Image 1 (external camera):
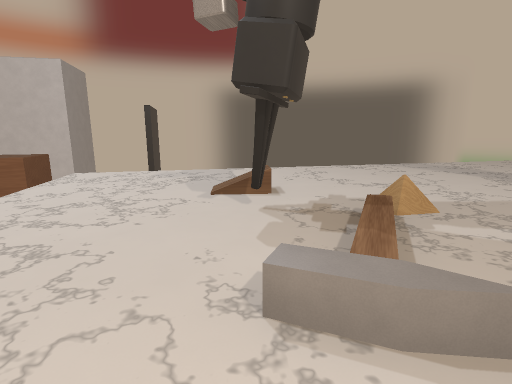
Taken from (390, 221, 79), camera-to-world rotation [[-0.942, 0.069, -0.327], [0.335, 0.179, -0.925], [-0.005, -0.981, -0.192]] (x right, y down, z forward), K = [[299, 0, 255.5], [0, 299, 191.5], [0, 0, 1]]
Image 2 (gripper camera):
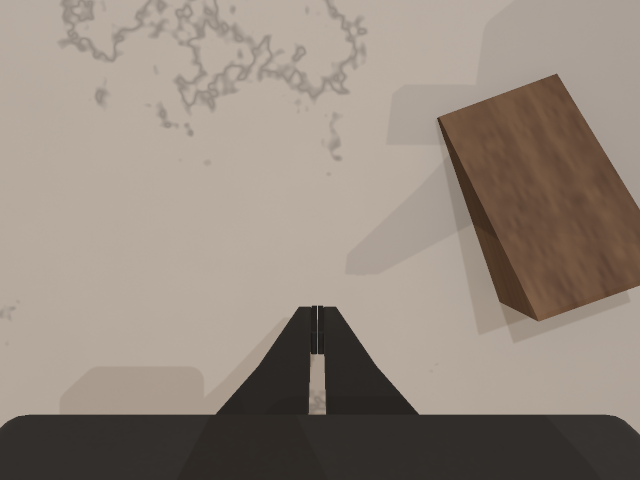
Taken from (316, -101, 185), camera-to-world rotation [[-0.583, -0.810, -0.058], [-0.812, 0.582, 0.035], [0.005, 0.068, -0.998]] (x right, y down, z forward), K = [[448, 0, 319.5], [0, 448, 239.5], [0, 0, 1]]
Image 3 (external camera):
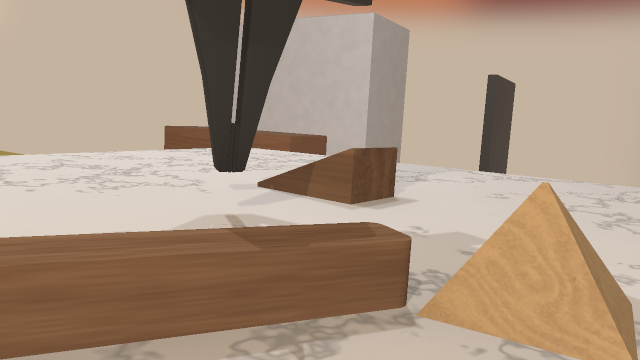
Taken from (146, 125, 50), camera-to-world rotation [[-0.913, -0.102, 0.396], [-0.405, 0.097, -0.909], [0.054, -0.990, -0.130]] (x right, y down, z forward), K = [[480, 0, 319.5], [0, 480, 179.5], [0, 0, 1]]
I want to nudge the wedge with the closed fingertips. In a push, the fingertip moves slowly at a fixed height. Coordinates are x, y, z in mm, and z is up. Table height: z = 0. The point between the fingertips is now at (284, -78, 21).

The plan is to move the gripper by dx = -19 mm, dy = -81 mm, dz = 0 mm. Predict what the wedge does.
It slides along with almost no turn.
